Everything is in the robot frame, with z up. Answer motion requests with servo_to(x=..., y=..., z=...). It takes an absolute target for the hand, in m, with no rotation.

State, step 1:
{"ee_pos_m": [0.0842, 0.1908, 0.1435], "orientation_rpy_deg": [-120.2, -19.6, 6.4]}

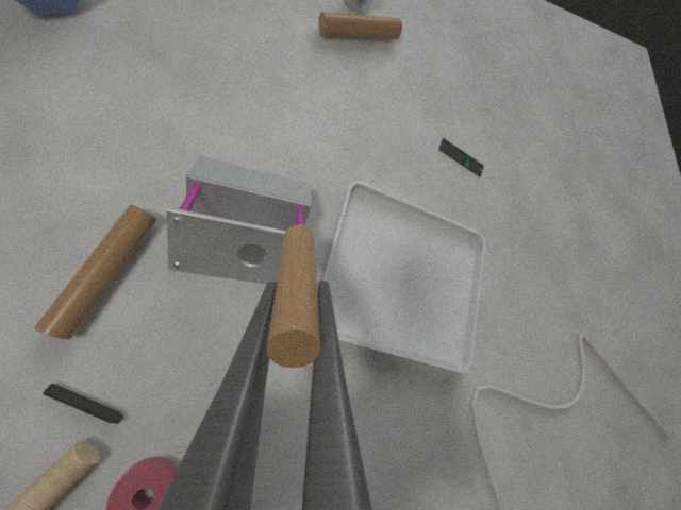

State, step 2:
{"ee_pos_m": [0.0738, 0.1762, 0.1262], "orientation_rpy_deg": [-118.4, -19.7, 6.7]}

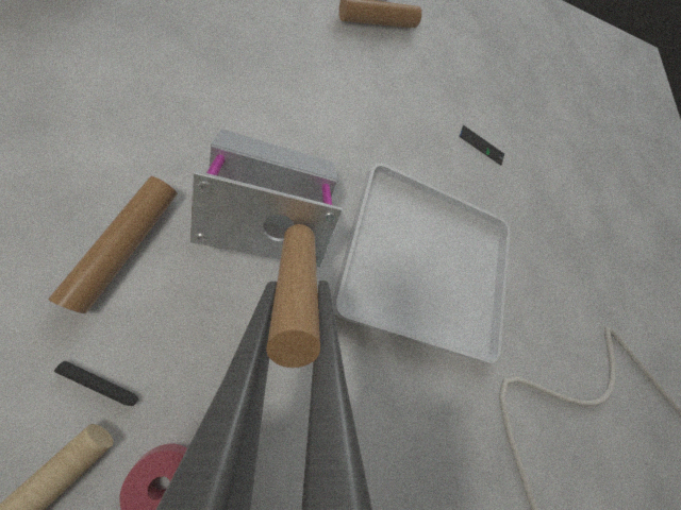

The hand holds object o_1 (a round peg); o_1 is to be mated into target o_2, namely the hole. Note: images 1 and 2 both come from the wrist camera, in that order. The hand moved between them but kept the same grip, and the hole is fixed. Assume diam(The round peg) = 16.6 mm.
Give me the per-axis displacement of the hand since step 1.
[-0.0104, -0.0146, -0.0173]
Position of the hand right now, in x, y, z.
[0.0738, 0.1762, 0.1262]
